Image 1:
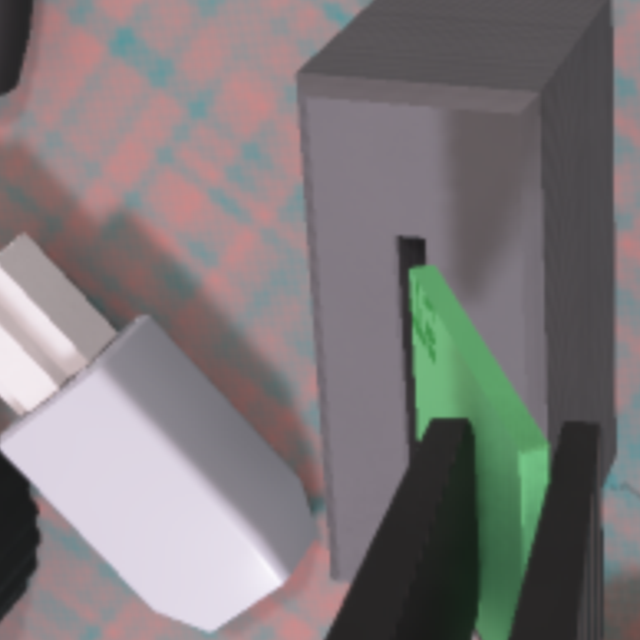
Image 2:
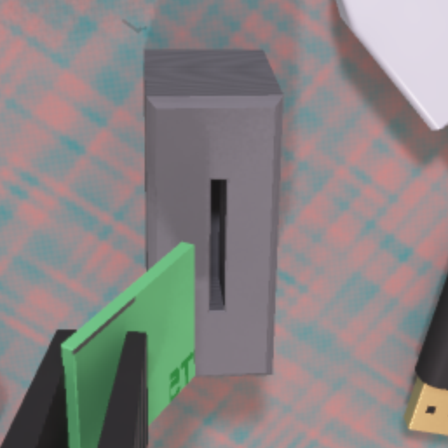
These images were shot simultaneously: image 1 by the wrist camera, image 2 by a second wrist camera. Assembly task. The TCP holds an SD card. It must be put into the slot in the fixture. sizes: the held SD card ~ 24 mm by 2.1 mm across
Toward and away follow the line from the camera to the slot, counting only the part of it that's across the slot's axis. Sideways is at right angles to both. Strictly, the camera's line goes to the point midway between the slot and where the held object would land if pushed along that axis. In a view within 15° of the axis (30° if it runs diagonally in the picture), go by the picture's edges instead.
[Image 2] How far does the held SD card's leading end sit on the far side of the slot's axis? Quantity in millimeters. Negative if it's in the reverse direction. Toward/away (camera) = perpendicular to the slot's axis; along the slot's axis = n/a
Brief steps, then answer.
Image 2: leading end at (189, 309), slot at (218, 247)
Image 1: leading end at (427, 396), slot at (416, 360)
Let g be the gap along the axis, d the offset away from image 2's camera, and s the offset to the right in image 2
s ≈ -6.1 mm
In image 2 it looks 8.8 mm out along the axis: 0.45 g + 0.89 d + 0.03 s = 8.8
In image 1 it looks 2.0 mm out along the axis: 0.57 g - 0.64 d + 0.52 s = 2.0
Solving: g = 13.0 mm, d = 3.5 mm
So: 3.5
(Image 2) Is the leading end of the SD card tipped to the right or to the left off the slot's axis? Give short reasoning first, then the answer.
Leading end at (189, 309)
30 mm back along its center line: (80, 415)
If it were straight, that would be at (201, 424)
The difference has a component of 121.2 px to the left
At about 7.55 px/mm, that's 121.2 / 7.55 = 16.1 mm
Its rear end leans asin(16.1 / 30) = 32° that way, so its leading end points to the right
So: Right
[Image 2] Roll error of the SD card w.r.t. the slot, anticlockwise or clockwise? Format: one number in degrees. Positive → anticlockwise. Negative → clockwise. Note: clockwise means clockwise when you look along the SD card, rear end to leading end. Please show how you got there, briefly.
Across its leading end, its midline runs from (183, 308) to (195, 311)
Matched to the slot, that would run from (183, 308) to (195, 311)
So it's rolled about 0°
So: 0
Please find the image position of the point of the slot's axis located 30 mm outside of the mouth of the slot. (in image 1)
(291, 549)
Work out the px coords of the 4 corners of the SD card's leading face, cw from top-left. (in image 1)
(408, 267), (433, 263), (445, 518), (421, 523)
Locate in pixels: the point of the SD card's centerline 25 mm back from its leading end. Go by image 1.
(511, 549)
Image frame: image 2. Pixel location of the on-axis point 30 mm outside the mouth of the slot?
(235, 342)
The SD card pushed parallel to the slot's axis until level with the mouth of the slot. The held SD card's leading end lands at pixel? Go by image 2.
(184, 271)
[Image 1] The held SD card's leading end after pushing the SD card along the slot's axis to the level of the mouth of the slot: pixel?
(473, 323)
